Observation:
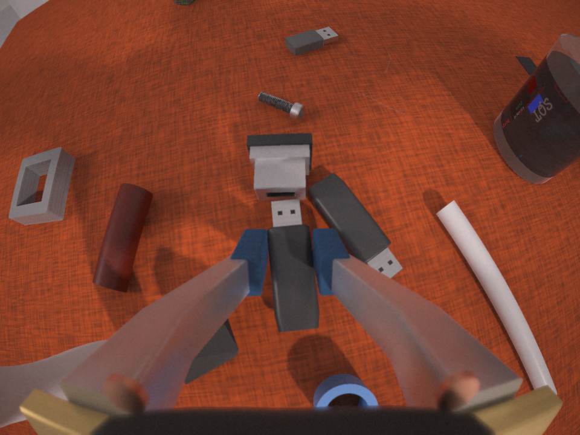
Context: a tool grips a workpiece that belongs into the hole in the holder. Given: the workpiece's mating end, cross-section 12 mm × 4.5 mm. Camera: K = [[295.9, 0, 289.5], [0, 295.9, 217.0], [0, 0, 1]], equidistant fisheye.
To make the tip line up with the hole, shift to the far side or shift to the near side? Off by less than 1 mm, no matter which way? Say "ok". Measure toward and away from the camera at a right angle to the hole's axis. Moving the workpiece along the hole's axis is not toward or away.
Near side

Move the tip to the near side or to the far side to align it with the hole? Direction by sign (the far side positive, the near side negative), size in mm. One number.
-2.9

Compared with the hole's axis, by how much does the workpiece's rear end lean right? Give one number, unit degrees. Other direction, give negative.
5.4

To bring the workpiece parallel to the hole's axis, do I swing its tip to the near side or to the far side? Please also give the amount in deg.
0.4° to the near side

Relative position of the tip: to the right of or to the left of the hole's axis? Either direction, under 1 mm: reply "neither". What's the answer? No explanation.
Right
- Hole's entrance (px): (280, 194)
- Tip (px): (285, 201)
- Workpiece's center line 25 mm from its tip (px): (291, 259)
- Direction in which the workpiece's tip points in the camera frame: [-0.10, -0.94, 0.31]
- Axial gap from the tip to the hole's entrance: 2.1 mm
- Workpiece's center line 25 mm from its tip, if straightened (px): (285, 259)
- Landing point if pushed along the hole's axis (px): (285, 197)
